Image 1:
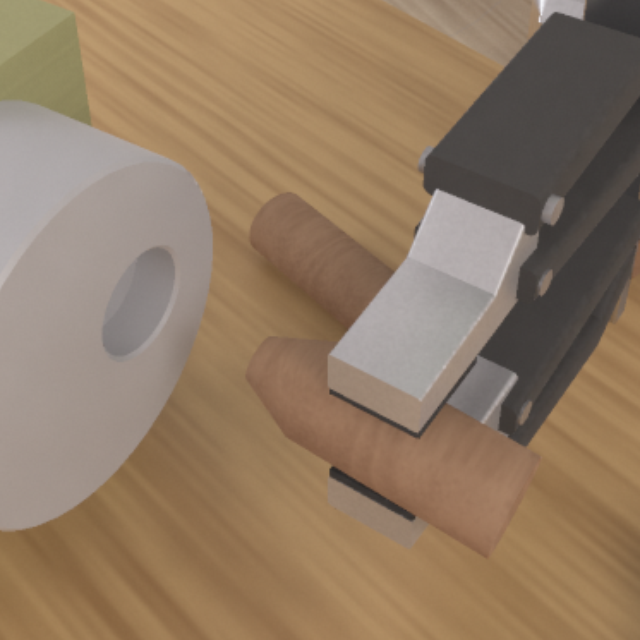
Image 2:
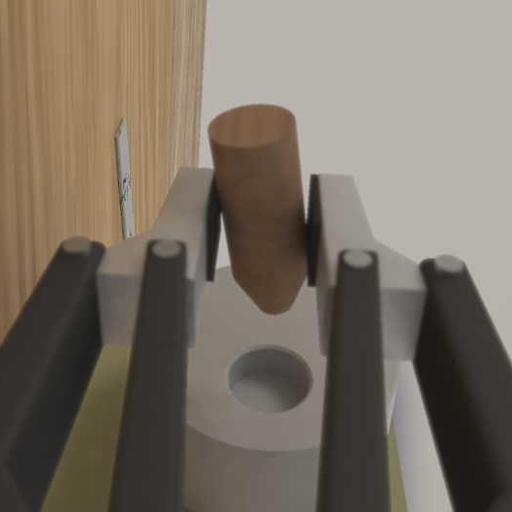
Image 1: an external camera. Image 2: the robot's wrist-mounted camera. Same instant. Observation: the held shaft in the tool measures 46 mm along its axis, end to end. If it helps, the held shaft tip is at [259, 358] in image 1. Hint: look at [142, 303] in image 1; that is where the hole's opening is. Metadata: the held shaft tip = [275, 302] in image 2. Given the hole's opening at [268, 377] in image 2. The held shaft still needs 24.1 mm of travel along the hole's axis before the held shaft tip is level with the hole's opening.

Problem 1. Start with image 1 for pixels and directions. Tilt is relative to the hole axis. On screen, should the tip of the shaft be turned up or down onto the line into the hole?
down

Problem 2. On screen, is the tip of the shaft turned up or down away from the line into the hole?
up

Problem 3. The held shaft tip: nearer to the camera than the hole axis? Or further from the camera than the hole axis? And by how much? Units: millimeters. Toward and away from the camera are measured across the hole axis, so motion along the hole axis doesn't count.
Nearer, 0.4 mm

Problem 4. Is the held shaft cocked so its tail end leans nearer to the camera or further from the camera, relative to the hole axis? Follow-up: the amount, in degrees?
Further, 7.5°
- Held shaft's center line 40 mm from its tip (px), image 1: [479, 486]
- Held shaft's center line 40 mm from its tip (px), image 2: [255, 150]
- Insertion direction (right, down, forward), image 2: [-0.03, 0.87, 0.49]
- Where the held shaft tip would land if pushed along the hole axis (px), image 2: [271, 377]
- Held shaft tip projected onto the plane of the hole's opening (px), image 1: [142, 301]
